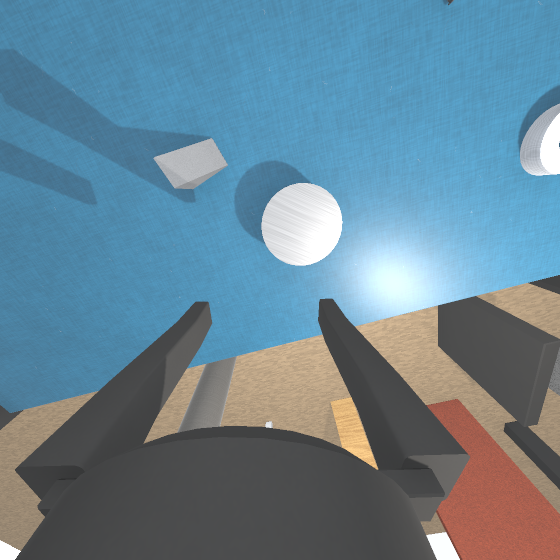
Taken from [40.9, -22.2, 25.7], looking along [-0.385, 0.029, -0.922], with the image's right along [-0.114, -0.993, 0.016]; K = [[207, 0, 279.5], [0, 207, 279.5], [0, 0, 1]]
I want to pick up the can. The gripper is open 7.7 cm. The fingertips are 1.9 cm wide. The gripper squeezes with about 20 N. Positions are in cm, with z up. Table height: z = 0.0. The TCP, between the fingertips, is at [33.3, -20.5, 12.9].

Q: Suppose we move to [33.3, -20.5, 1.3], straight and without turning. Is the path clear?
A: No

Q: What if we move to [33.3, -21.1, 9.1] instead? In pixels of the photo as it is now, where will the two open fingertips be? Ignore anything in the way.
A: [229, 289] and [317, 287]

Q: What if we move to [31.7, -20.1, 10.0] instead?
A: [220, 310] and [308, 308]

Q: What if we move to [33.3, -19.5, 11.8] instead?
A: [202, 306] and [302, 304]

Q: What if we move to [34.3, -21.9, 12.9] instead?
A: [226, 297] and [338, 294]
